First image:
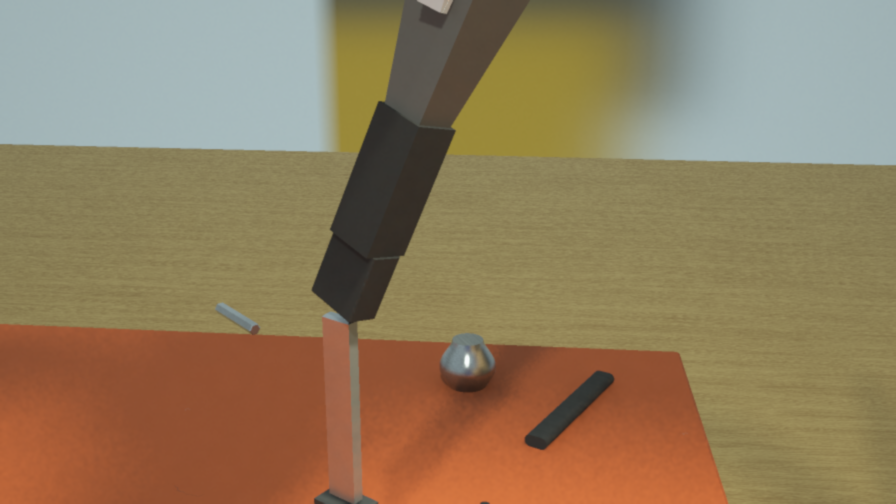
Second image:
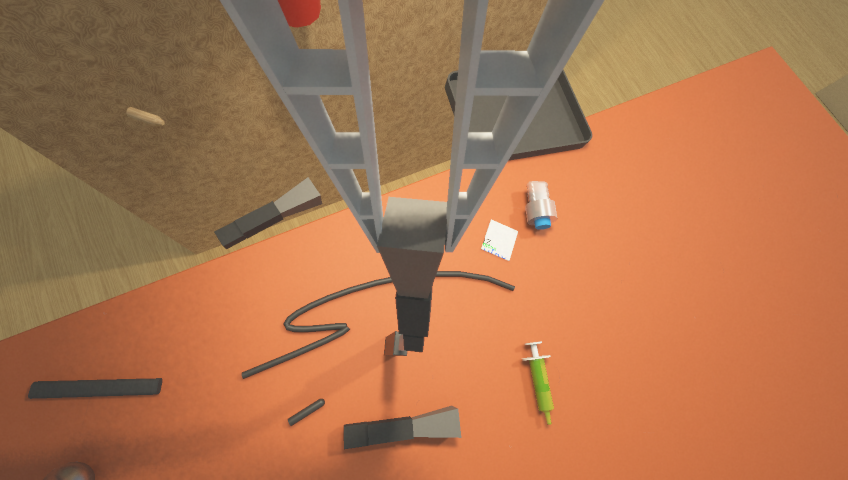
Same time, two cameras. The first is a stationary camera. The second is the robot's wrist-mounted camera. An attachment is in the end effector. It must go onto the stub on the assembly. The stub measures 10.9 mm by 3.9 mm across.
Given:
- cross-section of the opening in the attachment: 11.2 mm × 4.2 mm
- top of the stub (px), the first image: [339, 315]
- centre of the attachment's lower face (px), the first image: [342, 304]
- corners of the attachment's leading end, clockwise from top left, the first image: [309, 290], [336, 287], [375, 319], [348, 323]
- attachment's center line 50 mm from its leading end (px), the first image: [401, 155]
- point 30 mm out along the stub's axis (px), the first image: [336, 221]
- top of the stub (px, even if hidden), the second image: [414, 339]
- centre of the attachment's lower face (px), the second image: [415, 337]
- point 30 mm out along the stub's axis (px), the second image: [422, 337]
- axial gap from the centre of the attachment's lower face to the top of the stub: 4.0 mm
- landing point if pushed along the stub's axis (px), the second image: [414, 337]
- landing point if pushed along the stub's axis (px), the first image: [343, 317]
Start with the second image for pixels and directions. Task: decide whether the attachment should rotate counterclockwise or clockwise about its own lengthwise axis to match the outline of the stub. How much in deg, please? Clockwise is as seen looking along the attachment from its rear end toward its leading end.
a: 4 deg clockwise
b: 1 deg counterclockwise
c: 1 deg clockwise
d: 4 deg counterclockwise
d
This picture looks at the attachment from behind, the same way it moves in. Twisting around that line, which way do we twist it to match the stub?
Counterclockwise.
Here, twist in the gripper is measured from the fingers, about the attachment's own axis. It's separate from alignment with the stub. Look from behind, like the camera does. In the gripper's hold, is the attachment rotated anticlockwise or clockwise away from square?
It's rotated clockwise by 8 degrees.
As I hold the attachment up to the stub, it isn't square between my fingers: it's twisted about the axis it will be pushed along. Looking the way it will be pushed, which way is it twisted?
Clockwise
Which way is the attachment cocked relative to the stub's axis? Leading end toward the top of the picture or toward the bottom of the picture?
down
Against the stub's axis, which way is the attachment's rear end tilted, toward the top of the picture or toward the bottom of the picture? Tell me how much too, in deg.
up, 20 deg
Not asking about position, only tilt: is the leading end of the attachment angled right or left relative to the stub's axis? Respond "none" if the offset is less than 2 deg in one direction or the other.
right
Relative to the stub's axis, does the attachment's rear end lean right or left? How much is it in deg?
left, 9 deg
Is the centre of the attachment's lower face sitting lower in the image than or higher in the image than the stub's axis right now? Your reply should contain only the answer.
higher
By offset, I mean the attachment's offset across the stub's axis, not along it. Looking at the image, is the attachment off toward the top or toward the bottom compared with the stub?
It's off toward the top of the image.
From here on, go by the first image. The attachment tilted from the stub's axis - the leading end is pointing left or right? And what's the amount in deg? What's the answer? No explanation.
left, 21 deg
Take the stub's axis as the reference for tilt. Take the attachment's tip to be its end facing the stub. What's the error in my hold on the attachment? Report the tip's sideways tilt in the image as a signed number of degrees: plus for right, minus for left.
-21°
